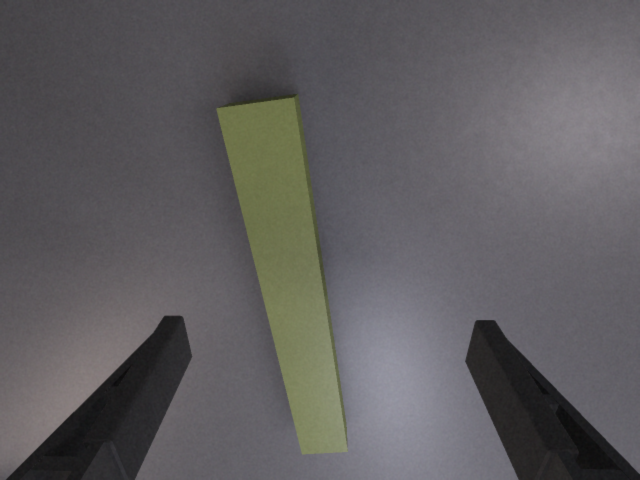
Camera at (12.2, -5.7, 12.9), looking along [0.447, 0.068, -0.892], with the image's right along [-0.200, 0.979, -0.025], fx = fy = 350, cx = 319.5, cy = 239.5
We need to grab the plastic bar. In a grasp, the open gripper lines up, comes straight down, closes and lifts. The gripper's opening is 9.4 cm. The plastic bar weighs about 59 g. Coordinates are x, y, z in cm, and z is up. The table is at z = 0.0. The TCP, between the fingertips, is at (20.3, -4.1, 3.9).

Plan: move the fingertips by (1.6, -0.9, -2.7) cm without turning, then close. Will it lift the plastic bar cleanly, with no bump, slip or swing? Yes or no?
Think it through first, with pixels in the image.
Open fingertips: (188, 317) and (411, 320)
Their height above the table: 1.3 cm
Way in: clear.
The fingers overlap it by 0.3 cm from their tips.
Width at the pads: 2.6 cm
Once gripped, the pads press on it about 5° from head-on.
Weight: about 59 g
Center of mass: (300, 312), 0.0 cm horizontally from the middle of where it's gripped
The pads can hold that.
Answer: Yes

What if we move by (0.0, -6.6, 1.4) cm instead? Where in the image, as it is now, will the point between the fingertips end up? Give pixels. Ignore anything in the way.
(101, 335)

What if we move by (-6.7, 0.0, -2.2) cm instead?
(373, 126)
